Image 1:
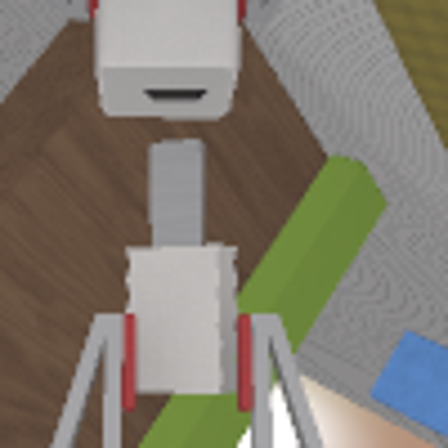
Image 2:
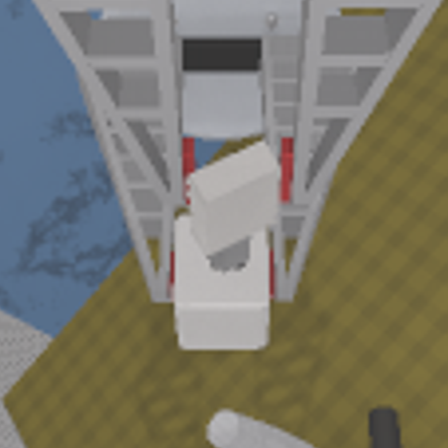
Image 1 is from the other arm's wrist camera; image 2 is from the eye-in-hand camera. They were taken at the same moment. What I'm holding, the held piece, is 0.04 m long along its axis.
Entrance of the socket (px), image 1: (175, 95)
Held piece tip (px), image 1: (180, 142)
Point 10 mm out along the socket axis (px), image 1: (175, 153)
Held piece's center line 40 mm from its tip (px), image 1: (183, 391)
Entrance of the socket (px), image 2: (228, 259)
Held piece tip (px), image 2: (232, 260)
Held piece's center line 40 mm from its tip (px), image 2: (235, 170)
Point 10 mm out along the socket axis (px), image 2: (227, 236)
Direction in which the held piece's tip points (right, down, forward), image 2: [-0.02, 0.40, 0.92]
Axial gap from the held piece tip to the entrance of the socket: 6.8 mm
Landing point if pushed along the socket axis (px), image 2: (232, 275)
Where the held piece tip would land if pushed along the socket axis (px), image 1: (180, 104)

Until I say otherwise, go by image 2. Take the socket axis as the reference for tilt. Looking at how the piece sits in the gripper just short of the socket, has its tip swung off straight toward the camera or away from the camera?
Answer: Its tip has swung 6° away from the camera.

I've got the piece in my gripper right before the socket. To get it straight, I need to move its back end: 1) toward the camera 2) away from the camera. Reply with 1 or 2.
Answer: 2

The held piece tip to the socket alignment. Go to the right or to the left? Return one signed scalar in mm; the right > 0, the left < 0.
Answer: -0.9

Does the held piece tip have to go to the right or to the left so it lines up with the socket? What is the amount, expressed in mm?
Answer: Left, 0.9 mm

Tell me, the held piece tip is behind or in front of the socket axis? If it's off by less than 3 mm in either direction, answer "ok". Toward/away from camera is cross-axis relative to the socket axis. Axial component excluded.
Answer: In front

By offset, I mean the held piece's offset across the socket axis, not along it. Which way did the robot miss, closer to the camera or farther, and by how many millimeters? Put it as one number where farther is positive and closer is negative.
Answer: -4.5 mm

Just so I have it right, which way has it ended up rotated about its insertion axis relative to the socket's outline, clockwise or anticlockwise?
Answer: Anticlockwise

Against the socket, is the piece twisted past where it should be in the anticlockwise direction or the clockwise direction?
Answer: anticlockwise

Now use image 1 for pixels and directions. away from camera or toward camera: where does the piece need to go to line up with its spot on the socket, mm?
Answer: toward camera, 4.5 mm

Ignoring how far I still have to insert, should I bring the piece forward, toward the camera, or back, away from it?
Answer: I should bring it forward.
